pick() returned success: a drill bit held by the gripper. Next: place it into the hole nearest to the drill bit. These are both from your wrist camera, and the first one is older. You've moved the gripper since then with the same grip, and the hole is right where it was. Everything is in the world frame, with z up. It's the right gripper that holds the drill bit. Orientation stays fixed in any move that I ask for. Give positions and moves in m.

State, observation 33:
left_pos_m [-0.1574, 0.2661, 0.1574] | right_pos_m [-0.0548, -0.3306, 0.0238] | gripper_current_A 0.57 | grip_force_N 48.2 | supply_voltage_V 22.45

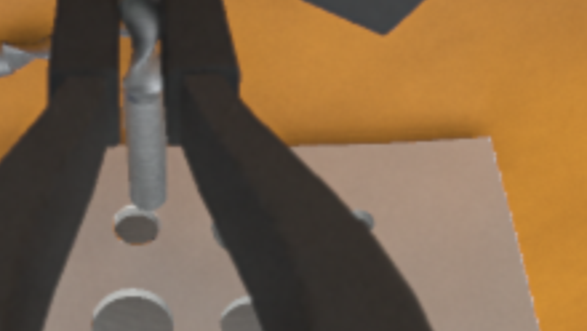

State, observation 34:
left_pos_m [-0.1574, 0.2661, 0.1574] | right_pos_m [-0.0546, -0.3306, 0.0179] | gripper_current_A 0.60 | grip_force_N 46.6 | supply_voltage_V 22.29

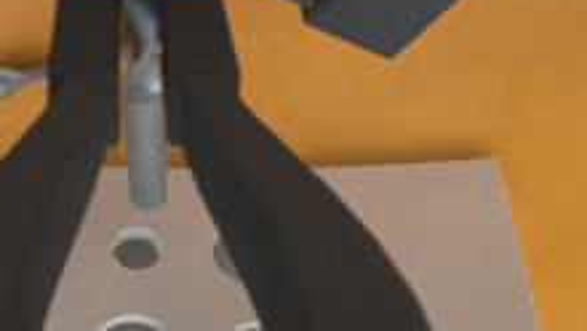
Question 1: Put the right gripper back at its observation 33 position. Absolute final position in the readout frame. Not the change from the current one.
[-0.0548, -0.3306, 0.0238]
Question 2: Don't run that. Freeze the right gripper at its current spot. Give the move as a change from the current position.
[0.0000, 0.0000, 0.0000]
